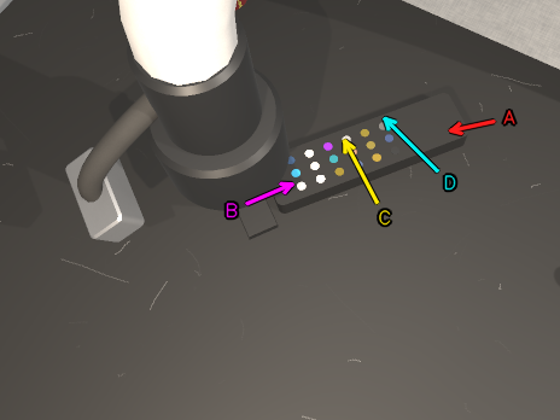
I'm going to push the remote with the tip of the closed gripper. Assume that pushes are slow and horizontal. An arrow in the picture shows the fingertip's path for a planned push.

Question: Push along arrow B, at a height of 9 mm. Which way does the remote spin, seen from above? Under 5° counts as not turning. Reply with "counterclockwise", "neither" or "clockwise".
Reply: neither
